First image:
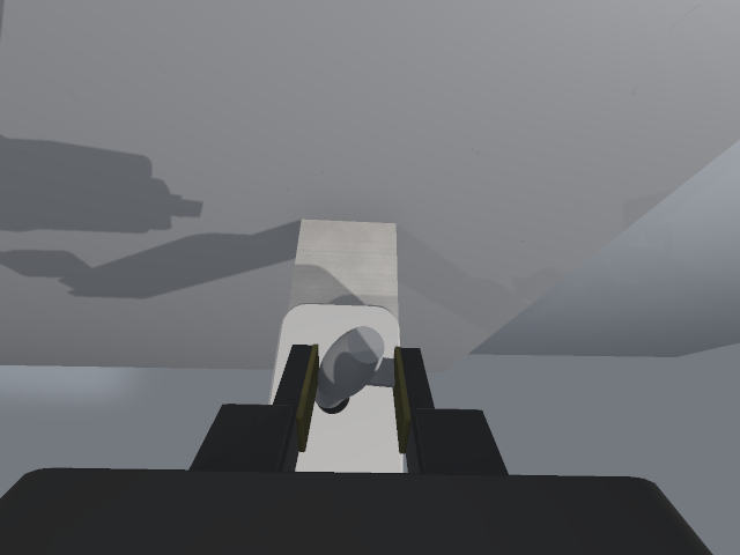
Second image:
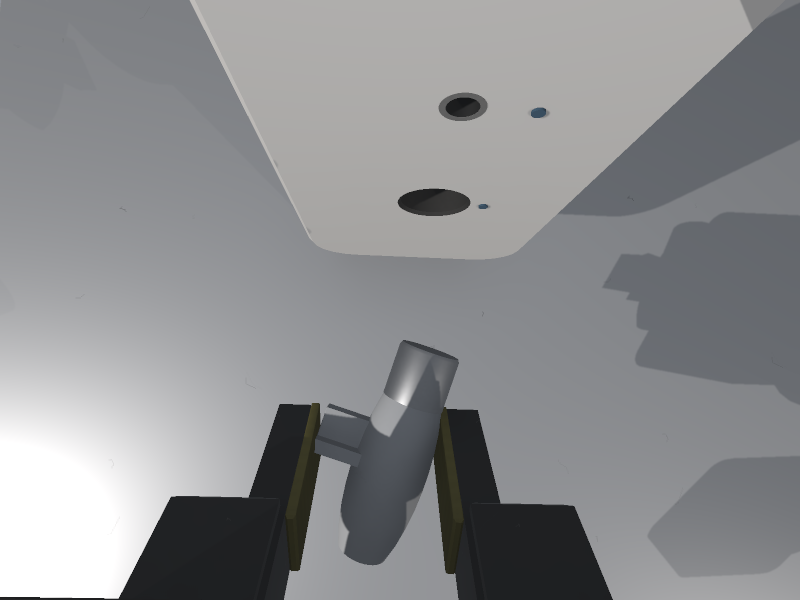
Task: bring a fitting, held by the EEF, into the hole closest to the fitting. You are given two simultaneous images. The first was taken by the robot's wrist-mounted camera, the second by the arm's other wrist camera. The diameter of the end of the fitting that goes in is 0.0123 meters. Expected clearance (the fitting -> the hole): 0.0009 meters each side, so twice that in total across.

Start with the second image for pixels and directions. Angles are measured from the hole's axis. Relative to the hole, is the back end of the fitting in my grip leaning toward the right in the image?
No
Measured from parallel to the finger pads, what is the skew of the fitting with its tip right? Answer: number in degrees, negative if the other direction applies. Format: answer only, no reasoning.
+17
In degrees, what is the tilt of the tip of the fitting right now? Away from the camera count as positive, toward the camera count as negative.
-9°
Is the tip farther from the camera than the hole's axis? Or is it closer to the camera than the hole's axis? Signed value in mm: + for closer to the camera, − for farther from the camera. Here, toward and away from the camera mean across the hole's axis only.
+1
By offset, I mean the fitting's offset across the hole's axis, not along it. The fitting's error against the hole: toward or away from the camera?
Toward
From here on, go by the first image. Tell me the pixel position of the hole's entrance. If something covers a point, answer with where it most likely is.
(333, 395)
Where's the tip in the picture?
(328, 390)
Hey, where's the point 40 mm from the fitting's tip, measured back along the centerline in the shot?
(363, 346)
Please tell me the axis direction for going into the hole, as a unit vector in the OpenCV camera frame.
[-0.05, 0.44, 0.90]
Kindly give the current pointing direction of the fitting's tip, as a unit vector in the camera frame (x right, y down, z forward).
[-0.34, 0.57, 0.75]
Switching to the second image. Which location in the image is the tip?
(430, 349)
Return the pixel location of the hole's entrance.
(433, 203)
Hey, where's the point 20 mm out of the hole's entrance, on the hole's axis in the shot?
(431, 296)
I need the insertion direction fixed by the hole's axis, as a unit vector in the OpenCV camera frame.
[0.03, -0.98, 0.17]
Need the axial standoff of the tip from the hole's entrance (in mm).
31 mm
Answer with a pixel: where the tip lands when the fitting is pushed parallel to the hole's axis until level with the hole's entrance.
(433, 201)
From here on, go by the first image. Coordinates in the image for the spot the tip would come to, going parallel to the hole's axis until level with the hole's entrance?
(333, 397)
